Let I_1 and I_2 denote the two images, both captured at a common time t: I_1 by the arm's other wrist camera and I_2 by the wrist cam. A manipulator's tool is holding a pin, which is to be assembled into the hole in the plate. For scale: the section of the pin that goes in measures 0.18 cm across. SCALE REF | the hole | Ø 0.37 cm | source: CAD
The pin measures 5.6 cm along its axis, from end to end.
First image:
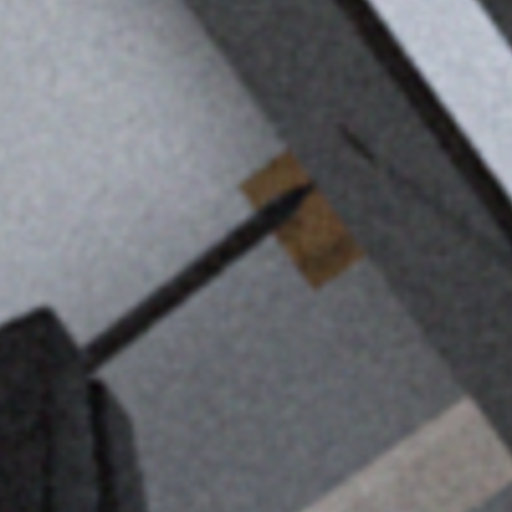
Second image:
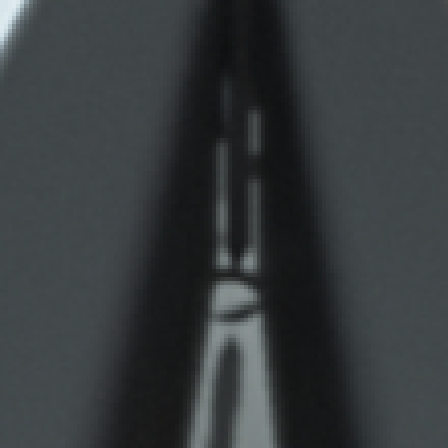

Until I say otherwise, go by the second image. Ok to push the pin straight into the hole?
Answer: Yes. It's lined up and straight, so push it straight in.
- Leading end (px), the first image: (315, 181)
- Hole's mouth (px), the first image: (357, 148)
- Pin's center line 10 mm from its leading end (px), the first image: (198, 274)
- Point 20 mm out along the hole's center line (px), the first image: (122, 333)
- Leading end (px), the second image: (236, 269)
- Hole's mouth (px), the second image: (230, 293)
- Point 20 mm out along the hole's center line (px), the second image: (234, 116)
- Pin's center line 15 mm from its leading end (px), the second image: (239, 135)
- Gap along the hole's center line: 4 mm
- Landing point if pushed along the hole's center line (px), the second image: (236, 299)
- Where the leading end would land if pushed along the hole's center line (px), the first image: (359, 147)
